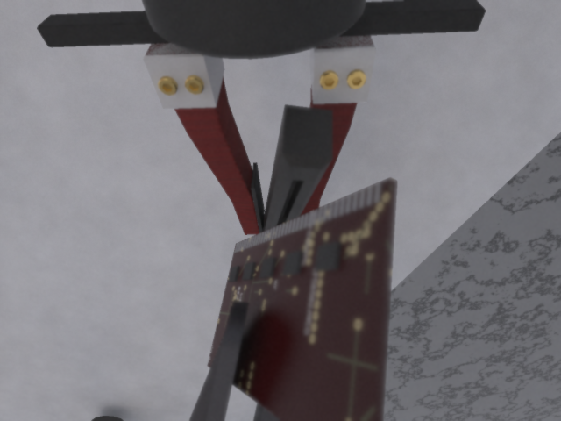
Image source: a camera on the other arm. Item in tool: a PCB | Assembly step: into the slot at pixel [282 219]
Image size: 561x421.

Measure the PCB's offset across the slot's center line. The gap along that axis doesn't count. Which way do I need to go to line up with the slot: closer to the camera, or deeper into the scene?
Deeper into the scene.

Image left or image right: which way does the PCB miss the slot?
Image right

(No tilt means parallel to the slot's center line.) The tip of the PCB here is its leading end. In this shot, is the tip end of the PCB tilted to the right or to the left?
It's tilted to the right.

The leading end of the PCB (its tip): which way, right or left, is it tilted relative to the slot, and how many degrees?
Right, 7°

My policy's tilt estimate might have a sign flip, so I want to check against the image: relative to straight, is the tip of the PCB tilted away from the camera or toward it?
The tip is tilted away from the camera.

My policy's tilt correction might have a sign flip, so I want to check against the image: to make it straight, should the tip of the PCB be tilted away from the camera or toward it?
The tip should be tilted toward the camera.

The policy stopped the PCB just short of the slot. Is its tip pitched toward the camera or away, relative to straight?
Its tip is pitched away from the camera.
